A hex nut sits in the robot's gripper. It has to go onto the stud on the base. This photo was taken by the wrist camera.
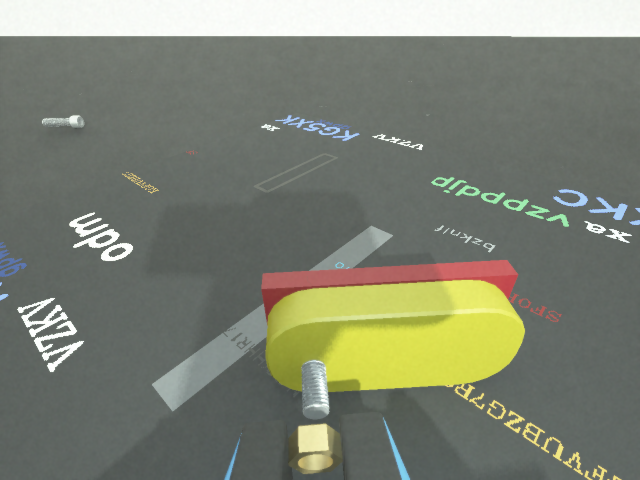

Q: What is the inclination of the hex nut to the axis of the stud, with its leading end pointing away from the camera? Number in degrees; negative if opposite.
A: 0
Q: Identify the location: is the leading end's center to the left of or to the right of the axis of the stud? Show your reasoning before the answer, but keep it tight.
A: Leading end at (314, 435), stud at (316, 412)
Gap along the axis ≈ 4.8 mm
Pushed straight on, it lands at (313, 412)
Its miss has a component of 3.0 px to the left
Scale that way ≈ 4.61 px/mm
Offset = 3.0 / 4.61 = 0.7 mm
Answer: Left
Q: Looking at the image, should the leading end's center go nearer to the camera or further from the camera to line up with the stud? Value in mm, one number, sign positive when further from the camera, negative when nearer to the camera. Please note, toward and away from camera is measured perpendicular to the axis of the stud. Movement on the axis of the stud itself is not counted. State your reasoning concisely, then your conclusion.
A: Leading end at (314, 435), stud at (316, 412)
Gap along the axis ≈ 4.8 mm
Pushed straight on, it lands at (313, 412)
Its miss has a component of 0.6 px nearer to the camera
Scale that way ≈ 2.41 px/mm
Offset = 0.6 / 2.41 = 0.2 mm
Answer: +0.2
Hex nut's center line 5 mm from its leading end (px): (315, 462)
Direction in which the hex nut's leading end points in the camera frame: [-0.04, -0.59, 0.81]
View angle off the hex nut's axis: 65 degrees
